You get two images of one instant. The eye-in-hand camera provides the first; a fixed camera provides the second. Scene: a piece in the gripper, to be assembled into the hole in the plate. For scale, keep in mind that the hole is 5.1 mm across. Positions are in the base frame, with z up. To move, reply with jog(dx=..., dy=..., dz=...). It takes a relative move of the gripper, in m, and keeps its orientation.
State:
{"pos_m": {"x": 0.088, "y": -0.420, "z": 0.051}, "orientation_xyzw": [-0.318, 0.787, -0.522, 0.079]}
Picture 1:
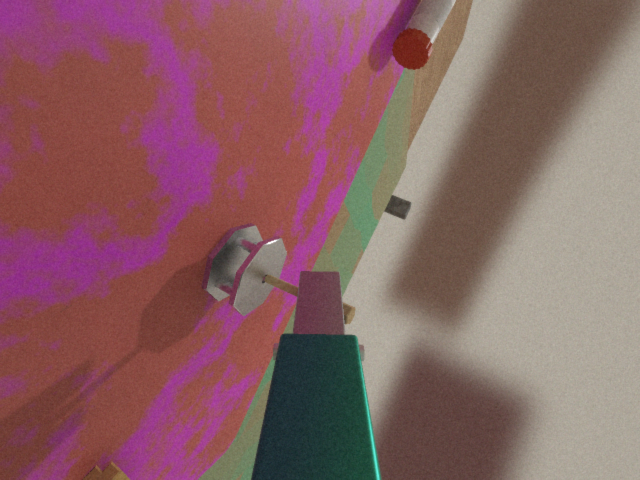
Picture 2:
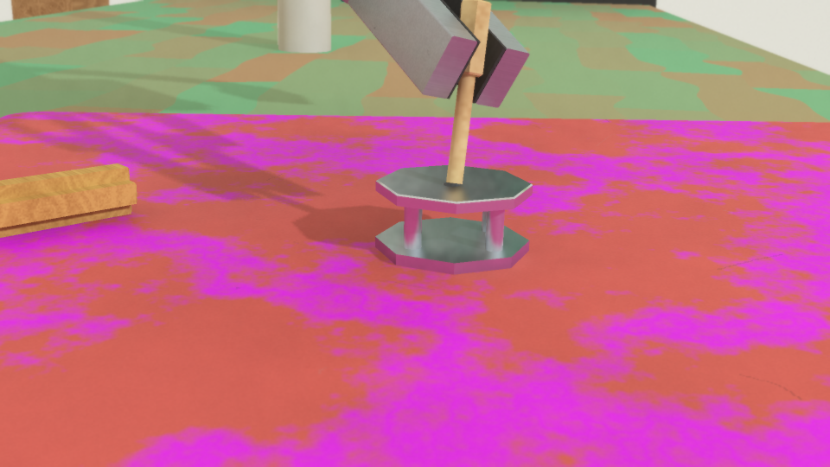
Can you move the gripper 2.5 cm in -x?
jog(dx=-0.025, dy=0.000, dz=0.000)

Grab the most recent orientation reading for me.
[-0.318, 0.787, -0.522, 0.079]
